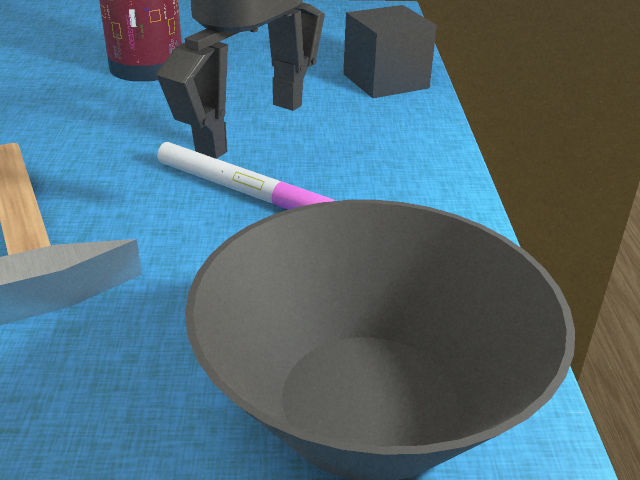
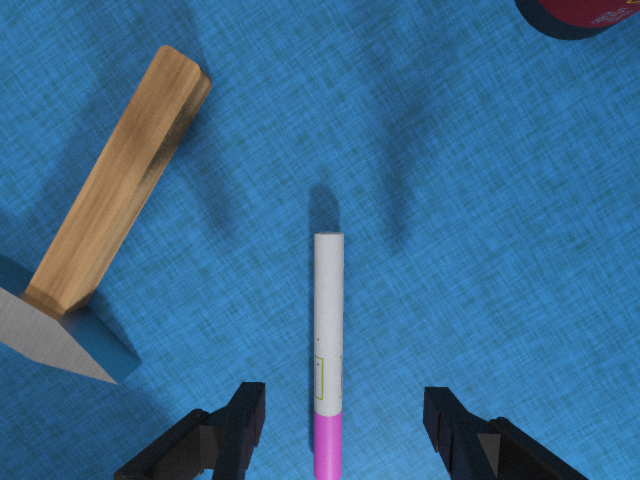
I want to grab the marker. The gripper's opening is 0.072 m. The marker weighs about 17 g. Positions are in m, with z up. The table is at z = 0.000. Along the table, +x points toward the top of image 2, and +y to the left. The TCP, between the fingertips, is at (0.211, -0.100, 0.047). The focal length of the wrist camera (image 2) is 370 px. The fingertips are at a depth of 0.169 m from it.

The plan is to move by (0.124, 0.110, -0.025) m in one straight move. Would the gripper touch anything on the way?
No

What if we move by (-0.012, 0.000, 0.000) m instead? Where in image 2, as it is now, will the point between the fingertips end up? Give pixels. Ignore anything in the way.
(344, 426)

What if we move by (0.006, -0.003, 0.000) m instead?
(351, 390)

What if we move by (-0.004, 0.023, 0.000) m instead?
(294, 409)

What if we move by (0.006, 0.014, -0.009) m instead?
(314, 381)

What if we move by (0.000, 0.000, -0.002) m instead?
(344, 400)

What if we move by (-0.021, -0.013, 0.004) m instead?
(372, 449)
